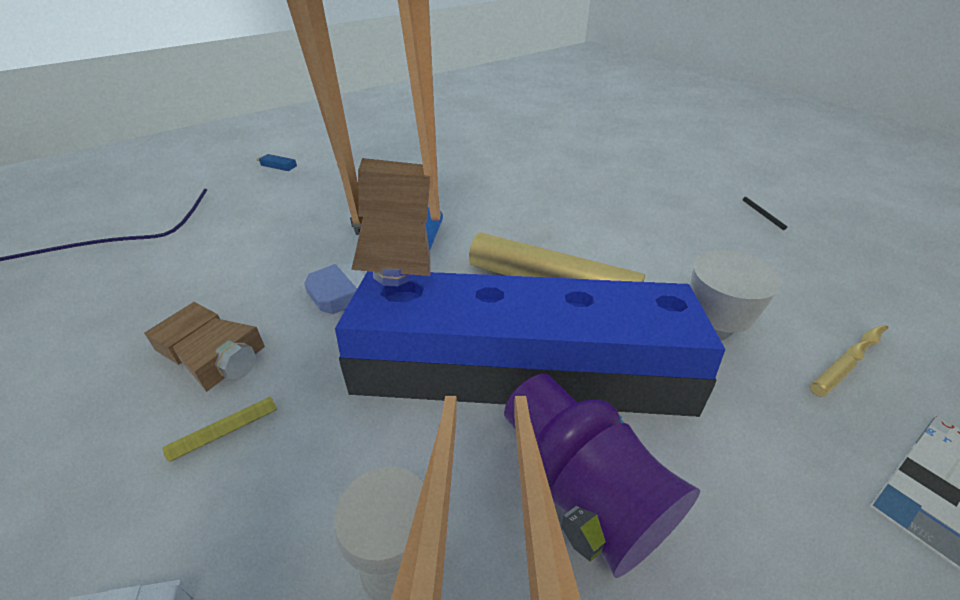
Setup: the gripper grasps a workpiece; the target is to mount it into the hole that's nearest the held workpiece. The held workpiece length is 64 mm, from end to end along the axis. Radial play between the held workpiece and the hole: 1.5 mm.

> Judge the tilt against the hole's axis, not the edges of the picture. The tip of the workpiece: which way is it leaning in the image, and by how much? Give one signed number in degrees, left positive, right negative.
7°

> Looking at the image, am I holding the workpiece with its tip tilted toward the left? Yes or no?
Yes

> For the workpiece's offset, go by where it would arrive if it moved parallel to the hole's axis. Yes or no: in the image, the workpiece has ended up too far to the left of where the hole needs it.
Yes

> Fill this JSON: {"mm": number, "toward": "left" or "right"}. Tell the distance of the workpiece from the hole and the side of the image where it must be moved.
{"mm": 5, "toward": "right"}

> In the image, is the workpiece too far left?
Yes

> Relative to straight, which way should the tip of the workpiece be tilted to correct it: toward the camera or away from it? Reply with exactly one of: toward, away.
toward
